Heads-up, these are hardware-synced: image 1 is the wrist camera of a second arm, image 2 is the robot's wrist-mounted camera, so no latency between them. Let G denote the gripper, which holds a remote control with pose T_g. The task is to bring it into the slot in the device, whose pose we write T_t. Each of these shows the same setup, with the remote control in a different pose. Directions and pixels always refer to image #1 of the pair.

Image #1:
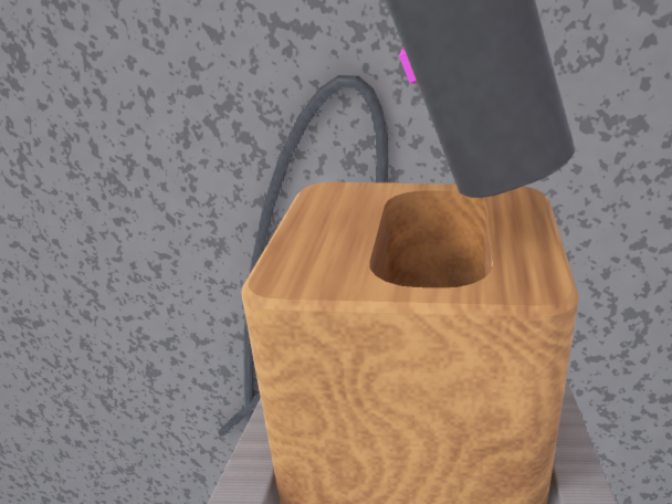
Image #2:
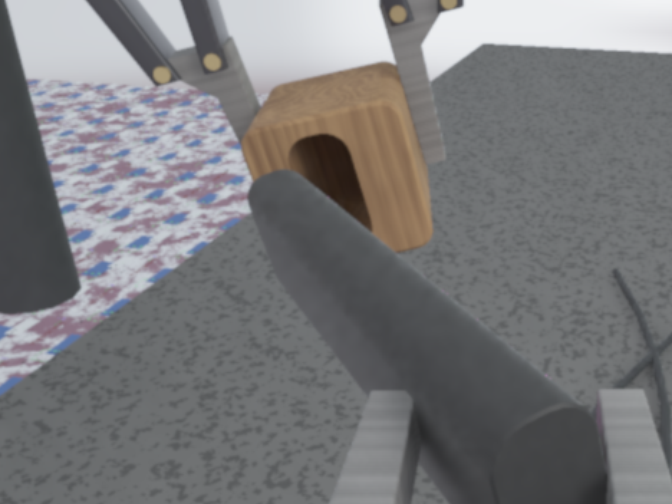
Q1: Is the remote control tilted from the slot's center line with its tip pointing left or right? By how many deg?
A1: right, 22 degrees
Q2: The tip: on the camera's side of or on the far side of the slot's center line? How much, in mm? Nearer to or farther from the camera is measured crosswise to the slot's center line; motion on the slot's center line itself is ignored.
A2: far side, 4 mm
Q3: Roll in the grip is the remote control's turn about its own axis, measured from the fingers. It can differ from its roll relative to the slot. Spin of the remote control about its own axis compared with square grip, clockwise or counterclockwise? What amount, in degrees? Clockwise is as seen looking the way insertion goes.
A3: counterclockwise, 12 degrees
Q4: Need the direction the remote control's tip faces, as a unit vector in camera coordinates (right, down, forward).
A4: [0.37, 0.79, 0.50]

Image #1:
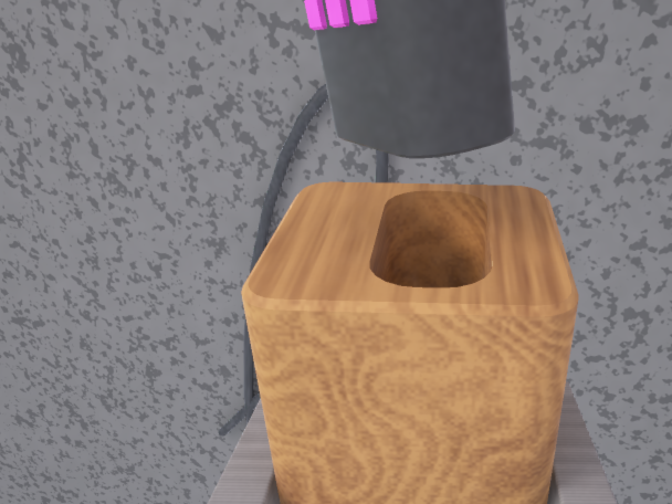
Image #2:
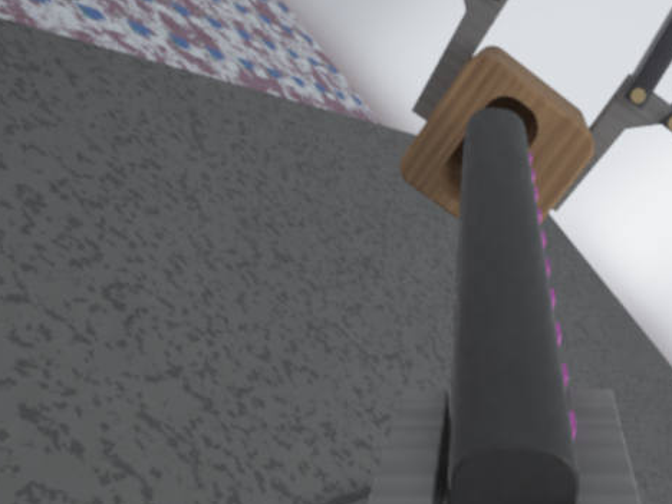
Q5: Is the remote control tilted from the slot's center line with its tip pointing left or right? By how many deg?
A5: right, 8 degrees
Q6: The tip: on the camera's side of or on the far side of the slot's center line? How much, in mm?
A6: 0 mm
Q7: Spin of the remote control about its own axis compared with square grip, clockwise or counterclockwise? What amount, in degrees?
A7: clockwise, 7 degrees
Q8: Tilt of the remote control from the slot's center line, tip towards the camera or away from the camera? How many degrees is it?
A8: towards, 6 degrees
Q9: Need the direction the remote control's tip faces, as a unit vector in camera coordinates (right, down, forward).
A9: [0.14, 0.88, 0.46]
